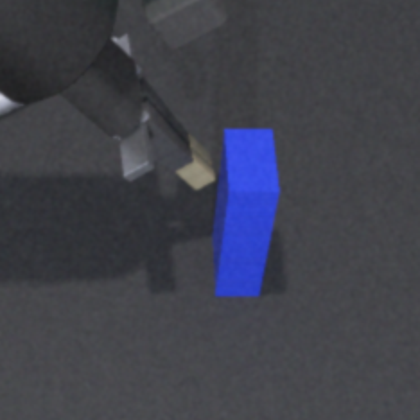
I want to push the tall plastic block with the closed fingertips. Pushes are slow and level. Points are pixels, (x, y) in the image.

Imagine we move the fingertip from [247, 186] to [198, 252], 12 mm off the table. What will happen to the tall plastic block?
It slides, and turns counterclockwise by about 50° (seen from above).
